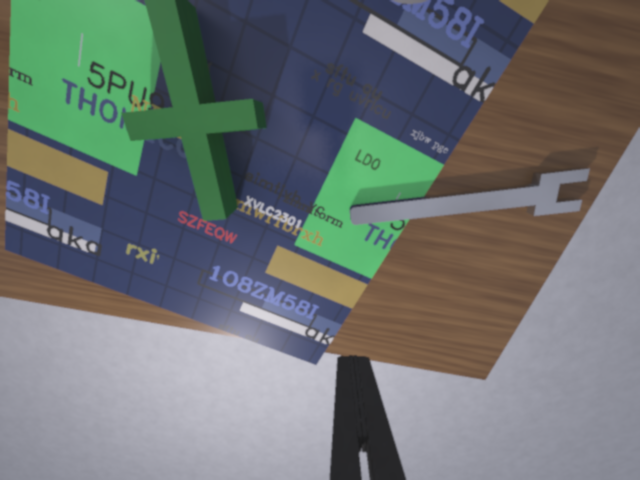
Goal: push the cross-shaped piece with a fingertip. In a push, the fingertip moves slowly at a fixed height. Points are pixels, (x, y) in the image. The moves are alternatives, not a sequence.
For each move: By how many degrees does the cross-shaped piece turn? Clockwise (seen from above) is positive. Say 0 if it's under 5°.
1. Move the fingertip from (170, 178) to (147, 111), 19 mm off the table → 19
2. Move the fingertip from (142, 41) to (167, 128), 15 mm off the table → -13
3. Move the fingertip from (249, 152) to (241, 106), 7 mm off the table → -18
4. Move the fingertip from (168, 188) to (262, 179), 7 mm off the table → -37
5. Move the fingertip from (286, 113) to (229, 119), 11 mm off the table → 0
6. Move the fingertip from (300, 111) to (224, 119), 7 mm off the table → 0
